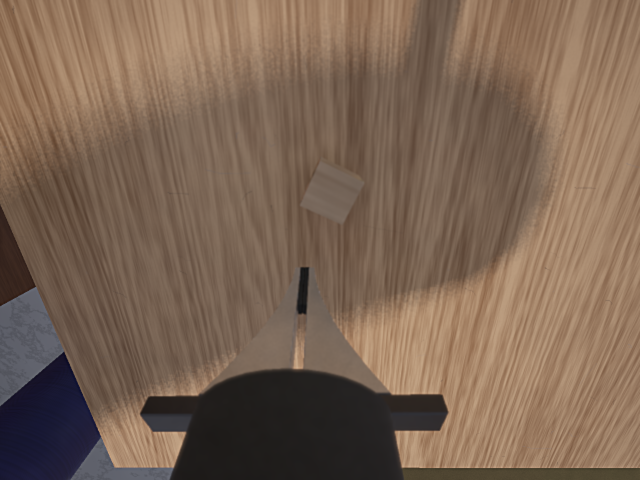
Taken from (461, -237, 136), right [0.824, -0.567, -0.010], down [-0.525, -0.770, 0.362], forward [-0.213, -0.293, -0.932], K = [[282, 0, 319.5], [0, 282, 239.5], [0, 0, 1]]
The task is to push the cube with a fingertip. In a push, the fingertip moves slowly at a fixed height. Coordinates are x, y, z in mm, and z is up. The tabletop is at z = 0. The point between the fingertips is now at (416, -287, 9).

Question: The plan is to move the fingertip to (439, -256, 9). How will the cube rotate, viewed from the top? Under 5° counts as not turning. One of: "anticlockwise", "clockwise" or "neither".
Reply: clockwise

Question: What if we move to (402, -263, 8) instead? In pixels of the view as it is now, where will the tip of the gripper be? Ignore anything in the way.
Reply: (253, 249)
